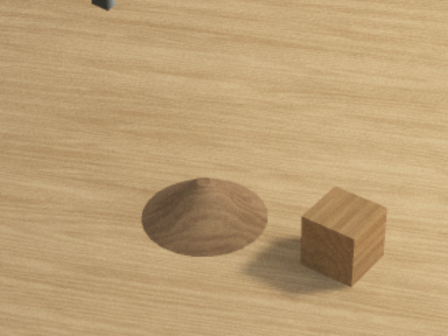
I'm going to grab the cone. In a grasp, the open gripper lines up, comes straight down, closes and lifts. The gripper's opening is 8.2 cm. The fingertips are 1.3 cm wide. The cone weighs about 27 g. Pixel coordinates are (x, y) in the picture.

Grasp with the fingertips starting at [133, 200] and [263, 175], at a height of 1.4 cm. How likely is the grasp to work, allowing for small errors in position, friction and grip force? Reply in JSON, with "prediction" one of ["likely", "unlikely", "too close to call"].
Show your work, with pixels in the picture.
Way in: clear.
The fingers overlap it by 1.2 cm from their tips.
They meet a corner or a slope.
That's too steep for friction to hold.
Answer: {"prediction": "unlikely"}
